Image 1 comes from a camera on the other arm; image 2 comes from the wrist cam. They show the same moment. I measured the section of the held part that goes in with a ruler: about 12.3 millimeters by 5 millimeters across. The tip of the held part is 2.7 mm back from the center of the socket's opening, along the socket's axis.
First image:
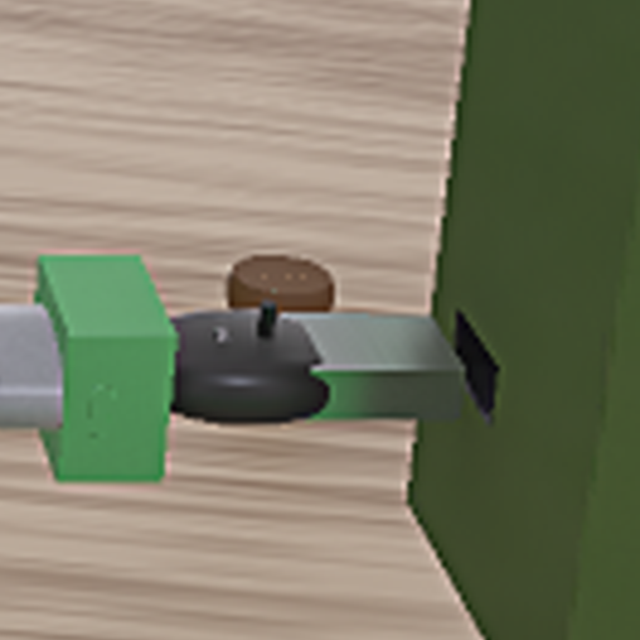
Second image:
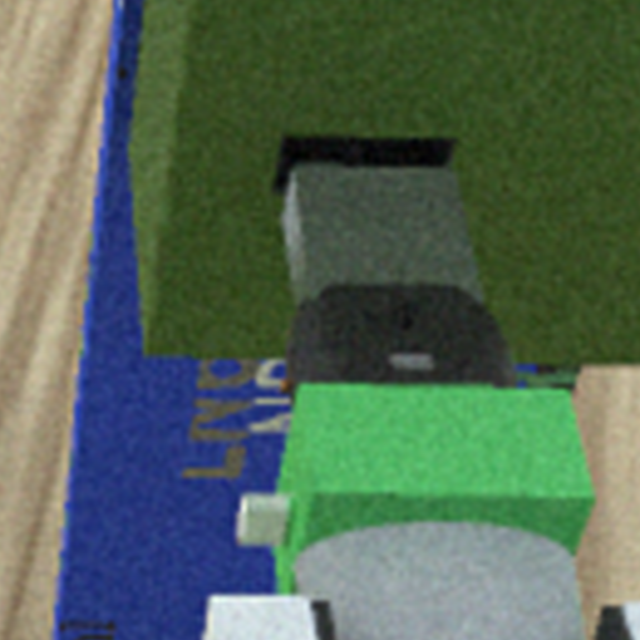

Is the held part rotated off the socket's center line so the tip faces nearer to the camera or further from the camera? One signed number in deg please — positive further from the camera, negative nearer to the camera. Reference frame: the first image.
0
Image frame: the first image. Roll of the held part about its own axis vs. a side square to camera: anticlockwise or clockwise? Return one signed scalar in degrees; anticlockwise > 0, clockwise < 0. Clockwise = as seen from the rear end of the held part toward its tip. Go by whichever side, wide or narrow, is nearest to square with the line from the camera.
-25
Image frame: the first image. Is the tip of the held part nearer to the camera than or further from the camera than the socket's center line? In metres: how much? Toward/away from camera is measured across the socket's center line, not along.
0.000 m
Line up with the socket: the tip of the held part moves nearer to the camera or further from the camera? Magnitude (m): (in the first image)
0.000 m
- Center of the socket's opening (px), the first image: (473, 366)
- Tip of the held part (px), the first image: (445, 366)
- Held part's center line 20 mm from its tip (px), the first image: (230, 366)
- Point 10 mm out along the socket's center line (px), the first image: (367, 366)
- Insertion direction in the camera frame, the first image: [0.98, 0.01, 0.21]
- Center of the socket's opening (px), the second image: (363, 167)
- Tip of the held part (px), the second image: (367, 190)
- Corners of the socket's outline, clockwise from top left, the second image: (285, 138), (452, 142), (438, 195), (275, 191)
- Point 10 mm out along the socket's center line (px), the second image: (379, 257)
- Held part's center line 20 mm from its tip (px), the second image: (401, 381)
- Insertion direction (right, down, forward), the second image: [-0.01, -0.76, 0.65]
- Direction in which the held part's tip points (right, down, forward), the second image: [-0.01, -0.76, 0.65]
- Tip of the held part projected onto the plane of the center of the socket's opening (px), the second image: (363, 167)
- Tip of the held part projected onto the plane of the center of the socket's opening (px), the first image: (473, 366)
